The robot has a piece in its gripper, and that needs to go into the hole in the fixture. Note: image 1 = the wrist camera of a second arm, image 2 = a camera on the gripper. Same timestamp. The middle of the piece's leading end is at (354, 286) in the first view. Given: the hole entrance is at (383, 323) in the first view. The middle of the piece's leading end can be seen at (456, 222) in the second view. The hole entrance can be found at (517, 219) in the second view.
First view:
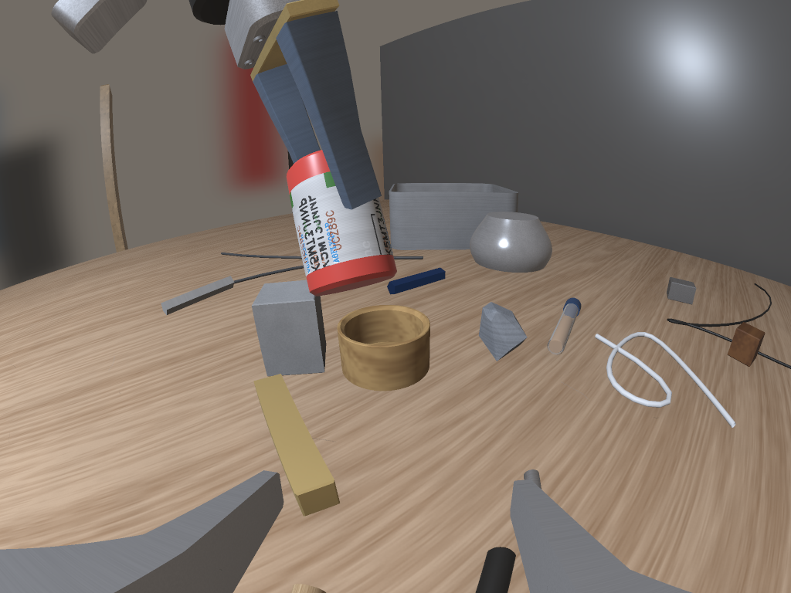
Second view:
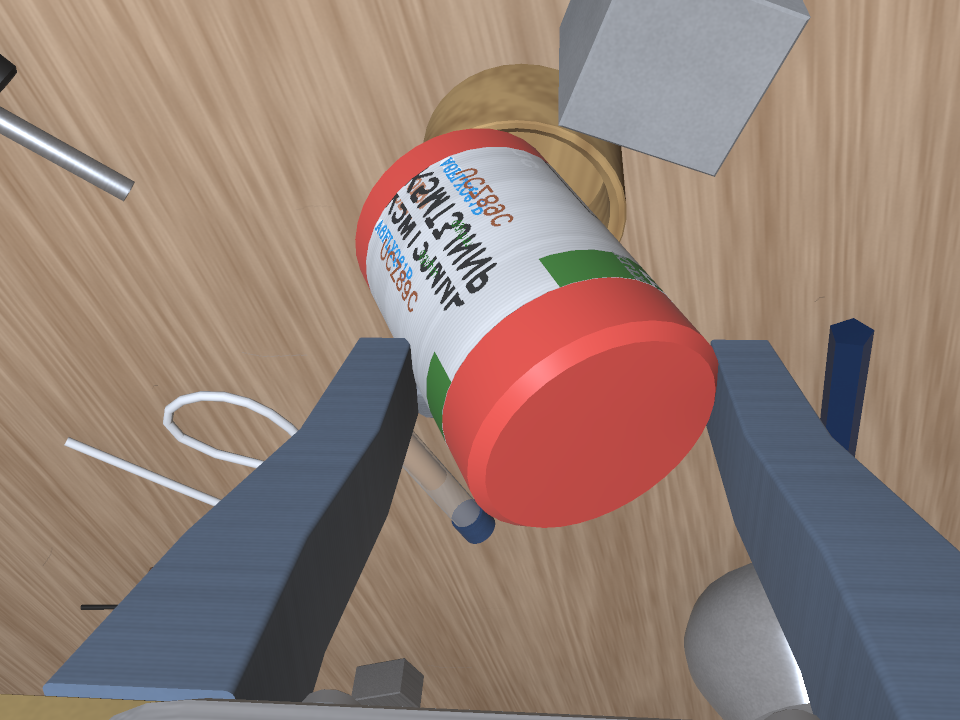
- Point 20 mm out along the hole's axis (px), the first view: (381, 288)
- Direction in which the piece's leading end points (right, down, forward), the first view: [0.24, 0.97, -0.02]
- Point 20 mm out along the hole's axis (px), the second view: (513, 272)
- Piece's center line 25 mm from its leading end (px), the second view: (505, 296)
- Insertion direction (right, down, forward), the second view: [0.07, -0.70, 0.71]
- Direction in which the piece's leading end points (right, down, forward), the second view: [-0.37, -0.63, 0.68]
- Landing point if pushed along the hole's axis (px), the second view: (467, 146)
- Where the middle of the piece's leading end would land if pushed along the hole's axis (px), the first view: (358, 340)
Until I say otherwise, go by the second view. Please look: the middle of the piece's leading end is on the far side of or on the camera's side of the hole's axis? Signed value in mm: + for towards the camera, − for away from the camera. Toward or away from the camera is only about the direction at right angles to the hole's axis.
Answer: +17.8
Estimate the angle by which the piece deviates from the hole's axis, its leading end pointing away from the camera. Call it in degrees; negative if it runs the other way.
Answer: +4
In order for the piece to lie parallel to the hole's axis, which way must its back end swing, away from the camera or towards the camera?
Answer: Away
